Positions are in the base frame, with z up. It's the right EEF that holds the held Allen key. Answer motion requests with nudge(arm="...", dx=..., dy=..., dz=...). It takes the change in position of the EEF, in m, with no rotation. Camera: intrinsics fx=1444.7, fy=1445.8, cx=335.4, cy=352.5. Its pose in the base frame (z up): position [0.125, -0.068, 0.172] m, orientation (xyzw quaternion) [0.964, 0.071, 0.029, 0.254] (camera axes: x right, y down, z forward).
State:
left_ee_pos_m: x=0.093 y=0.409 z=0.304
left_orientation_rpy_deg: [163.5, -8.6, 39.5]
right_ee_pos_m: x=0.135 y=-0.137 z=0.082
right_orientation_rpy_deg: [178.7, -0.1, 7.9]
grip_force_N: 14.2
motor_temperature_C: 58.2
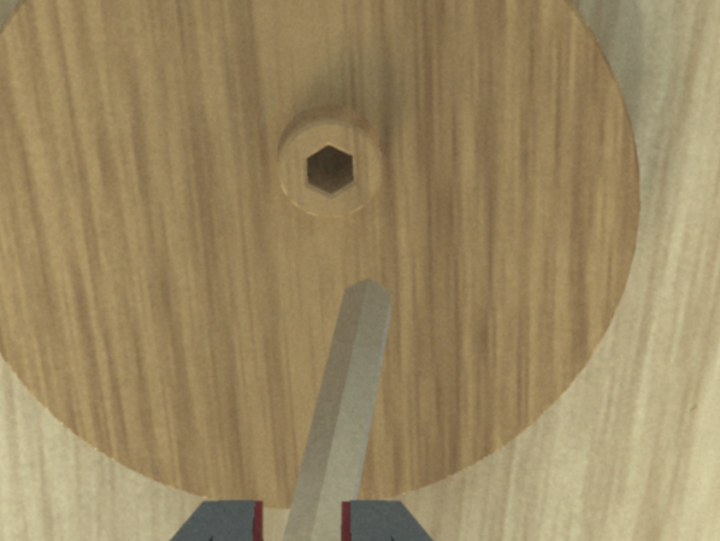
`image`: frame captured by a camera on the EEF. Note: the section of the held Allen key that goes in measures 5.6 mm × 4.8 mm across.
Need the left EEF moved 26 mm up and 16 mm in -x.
nudge(arm="left", dx=-0.016, dy=0.000, dz=0.026)
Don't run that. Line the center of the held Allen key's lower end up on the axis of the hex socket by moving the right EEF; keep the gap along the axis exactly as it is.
nudge(arm="right", dx=-0.004, dy=0.003, dz=0.000)
